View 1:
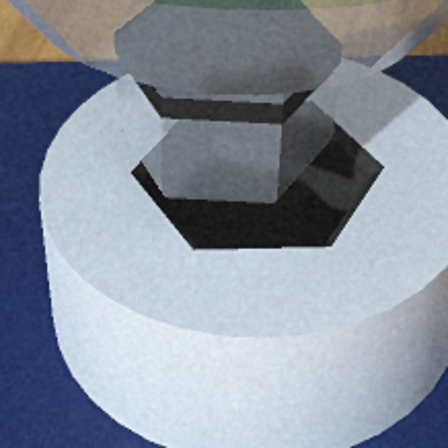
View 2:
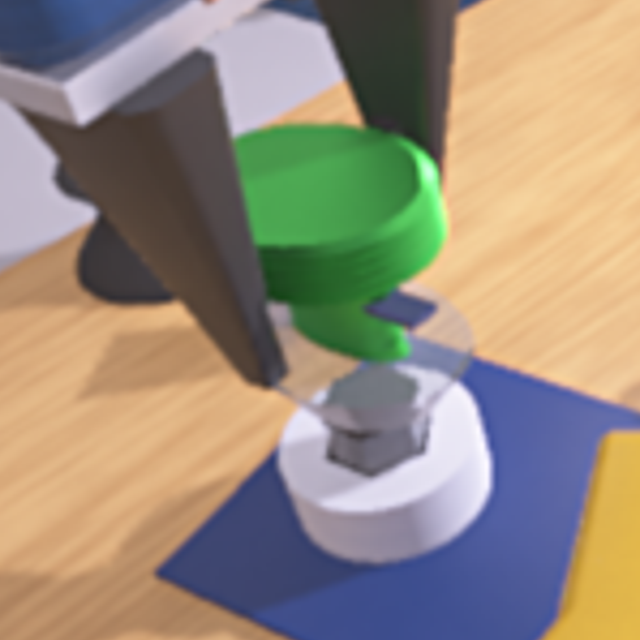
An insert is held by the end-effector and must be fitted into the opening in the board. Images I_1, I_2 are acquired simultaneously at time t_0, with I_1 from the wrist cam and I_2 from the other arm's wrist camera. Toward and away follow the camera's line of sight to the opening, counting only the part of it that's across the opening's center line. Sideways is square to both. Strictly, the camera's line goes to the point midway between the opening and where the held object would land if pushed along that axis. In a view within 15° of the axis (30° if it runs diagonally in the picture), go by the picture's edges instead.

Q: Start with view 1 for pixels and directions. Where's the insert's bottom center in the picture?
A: (225, 138)
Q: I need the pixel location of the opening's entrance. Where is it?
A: (257, 169)
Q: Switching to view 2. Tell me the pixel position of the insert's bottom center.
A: (382, 439)
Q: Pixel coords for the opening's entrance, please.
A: (379, 435)
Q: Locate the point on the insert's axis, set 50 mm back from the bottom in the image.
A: (318, 237)
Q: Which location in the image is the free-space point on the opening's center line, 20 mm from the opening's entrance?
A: (356, 364)
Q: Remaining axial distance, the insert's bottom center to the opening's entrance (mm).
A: 2 mm
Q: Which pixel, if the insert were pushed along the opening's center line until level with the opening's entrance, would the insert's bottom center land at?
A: (384, 446)
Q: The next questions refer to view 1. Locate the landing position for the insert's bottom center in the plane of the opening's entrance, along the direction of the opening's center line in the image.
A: (225, 155)
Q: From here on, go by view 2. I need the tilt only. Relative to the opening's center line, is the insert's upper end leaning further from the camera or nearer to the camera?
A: Further
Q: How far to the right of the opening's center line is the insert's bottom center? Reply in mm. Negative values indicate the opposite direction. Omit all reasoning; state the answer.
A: 0
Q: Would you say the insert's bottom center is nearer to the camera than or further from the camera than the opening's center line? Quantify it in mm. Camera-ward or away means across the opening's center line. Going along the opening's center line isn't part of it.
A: Nearer, 4 mm
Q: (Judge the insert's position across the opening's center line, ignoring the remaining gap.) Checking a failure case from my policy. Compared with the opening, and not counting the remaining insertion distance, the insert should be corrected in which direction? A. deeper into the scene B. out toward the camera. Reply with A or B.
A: A
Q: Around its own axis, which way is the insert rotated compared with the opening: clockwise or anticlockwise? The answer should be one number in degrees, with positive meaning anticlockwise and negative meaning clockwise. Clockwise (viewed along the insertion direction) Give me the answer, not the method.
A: -4
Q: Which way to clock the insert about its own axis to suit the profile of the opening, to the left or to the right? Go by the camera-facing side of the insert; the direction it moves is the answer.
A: Right
